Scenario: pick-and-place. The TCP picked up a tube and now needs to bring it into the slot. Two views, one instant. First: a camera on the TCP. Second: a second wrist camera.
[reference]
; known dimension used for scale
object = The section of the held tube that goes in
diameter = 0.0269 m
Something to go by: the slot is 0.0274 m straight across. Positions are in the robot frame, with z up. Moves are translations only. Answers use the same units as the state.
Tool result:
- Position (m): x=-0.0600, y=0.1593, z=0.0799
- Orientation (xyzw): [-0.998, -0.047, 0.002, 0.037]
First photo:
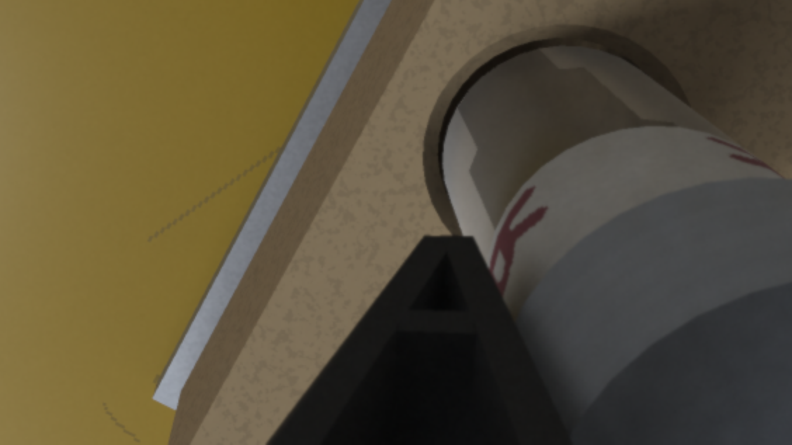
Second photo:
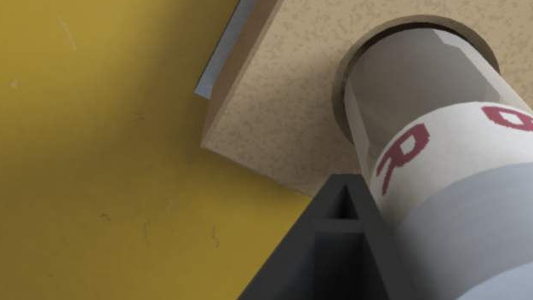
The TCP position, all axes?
x=-0.0600, y=0.1593, z=0.0799
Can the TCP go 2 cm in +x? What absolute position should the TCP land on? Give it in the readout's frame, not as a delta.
x=-0.0400, y=0.1593, z=0.0799
